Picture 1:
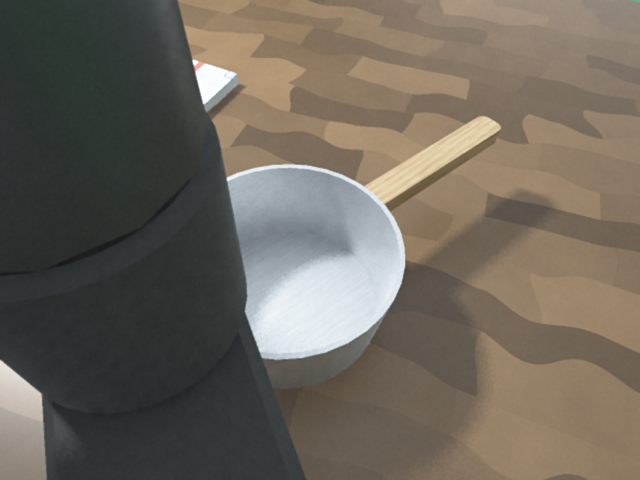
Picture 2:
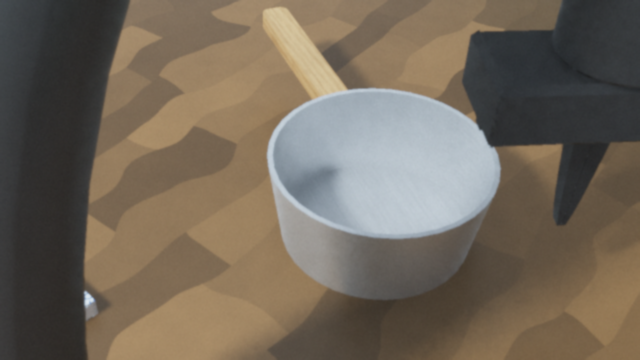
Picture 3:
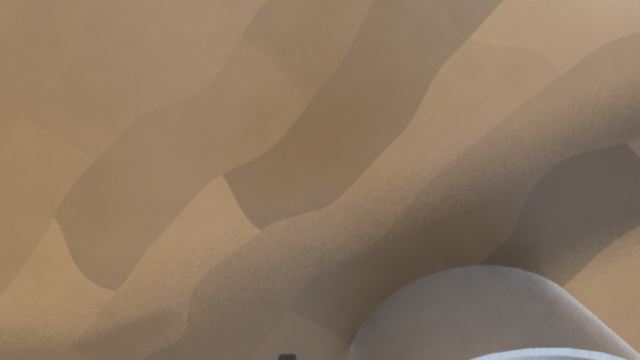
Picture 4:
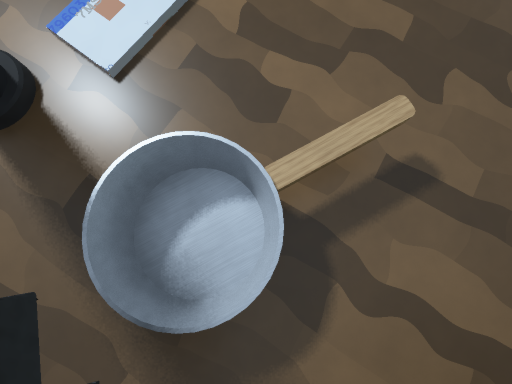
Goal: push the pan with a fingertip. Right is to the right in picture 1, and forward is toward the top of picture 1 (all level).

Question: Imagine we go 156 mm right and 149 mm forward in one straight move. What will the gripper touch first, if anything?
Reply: Nothing
